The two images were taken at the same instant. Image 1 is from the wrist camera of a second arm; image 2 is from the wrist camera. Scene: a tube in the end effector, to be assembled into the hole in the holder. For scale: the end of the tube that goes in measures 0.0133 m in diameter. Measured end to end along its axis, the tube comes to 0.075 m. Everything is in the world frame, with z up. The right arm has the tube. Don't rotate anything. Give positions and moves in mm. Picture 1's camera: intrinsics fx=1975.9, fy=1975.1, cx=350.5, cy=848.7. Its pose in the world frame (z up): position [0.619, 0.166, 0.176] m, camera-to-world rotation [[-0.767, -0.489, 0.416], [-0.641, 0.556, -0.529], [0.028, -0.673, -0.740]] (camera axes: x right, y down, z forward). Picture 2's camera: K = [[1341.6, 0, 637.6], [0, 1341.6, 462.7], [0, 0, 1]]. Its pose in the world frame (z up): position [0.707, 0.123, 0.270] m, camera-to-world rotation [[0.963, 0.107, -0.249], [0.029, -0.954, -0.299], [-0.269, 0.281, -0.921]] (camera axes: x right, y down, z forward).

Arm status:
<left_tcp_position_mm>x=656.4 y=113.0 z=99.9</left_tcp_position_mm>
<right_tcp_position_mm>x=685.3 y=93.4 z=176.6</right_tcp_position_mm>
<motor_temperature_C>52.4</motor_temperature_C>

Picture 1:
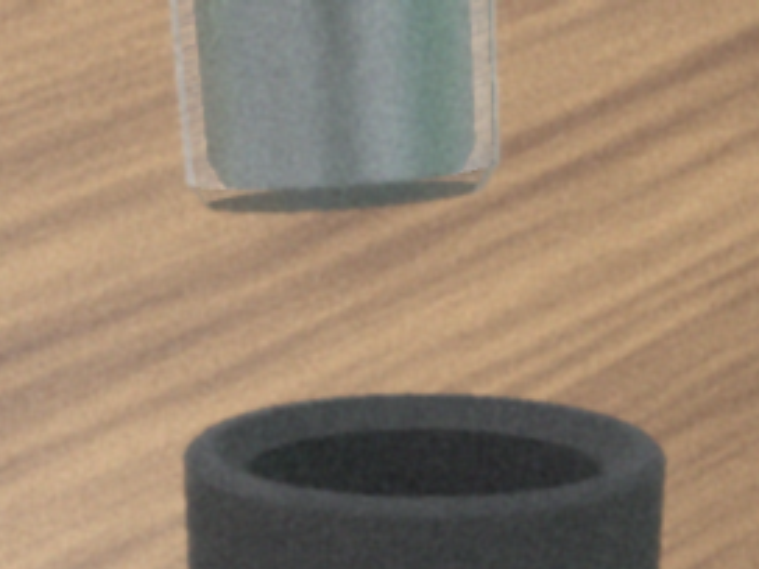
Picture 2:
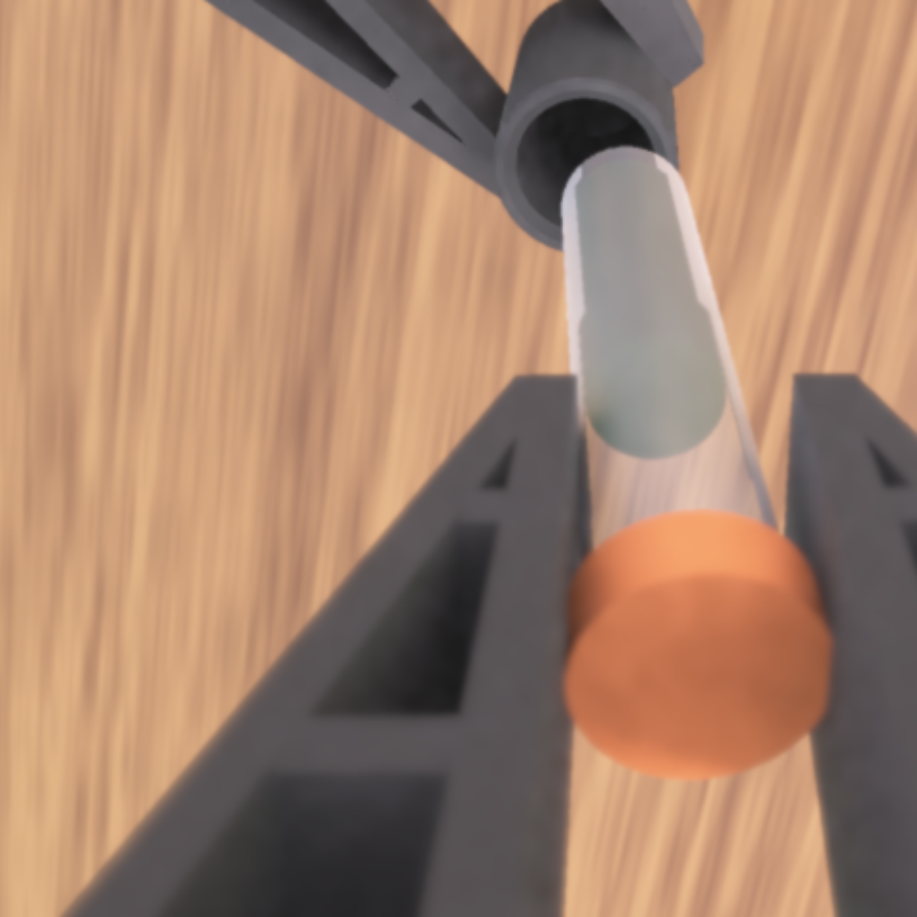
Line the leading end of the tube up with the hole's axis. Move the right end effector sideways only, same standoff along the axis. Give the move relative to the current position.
x=-4.2 y=-0.2 z=1.2
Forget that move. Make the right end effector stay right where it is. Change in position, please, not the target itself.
x=0.0 y=0.0 z=0.0
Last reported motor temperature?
52.4 C
